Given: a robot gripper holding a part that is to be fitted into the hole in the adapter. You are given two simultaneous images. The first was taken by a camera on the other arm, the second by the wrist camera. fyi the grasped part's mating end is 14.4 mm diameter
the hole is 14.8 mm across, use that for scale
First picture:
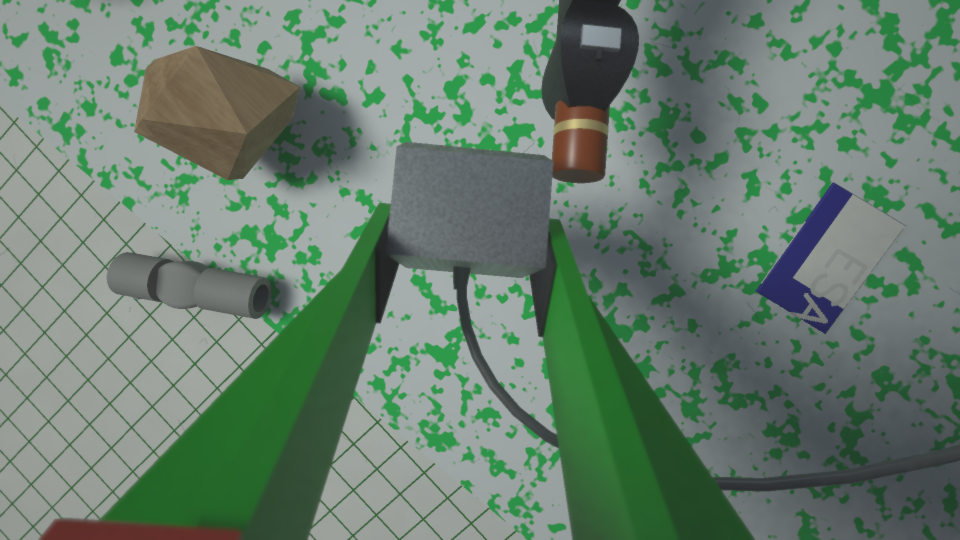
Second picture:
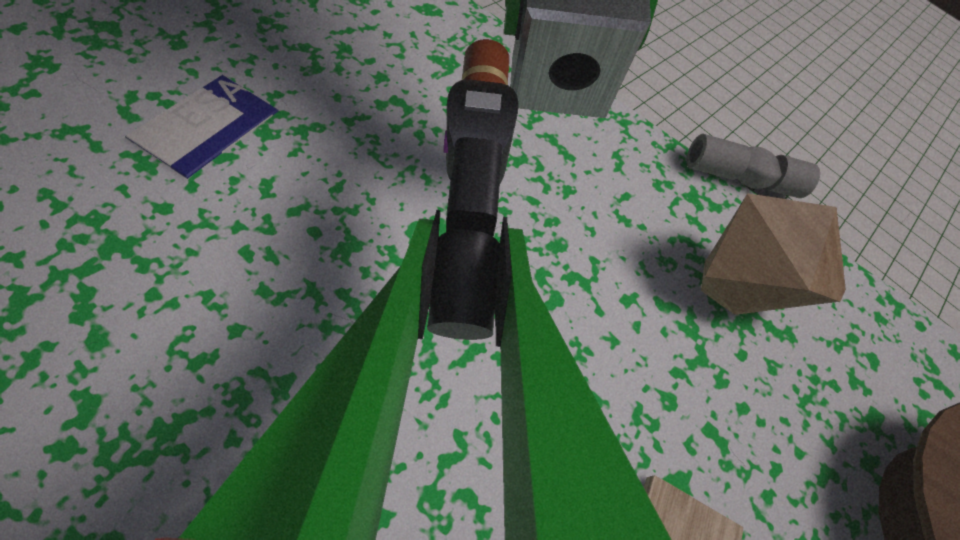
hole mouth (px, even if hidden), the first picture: (470, 169)
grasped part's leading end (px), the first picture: (577, 176)
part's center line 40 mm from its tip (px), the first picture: (587, 33)
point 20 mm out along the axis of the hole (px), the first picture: (476, 98)
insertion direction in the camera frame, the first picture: [-0.09, 0.99, -0.07]
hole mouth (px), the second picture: (574, 72)
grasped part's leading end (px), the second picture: (487, 56)
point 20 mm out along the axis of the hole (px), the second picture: (573, 123)
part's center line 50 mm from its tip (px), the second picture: (473, 193)
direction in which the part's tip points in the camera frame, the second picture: [0.08, -0.93, 0.36]
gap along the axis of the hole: 0.2 mm
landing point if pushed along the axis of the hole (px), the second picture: (487, 55)
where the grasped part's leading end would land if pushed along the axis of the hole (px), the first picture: (577, 177)
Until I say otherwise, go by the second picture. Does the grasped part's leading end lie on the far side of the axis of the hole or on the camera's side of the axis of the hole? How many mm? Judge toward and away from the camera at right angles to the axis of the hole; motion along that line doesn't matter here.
camera's side, 6.2 mm
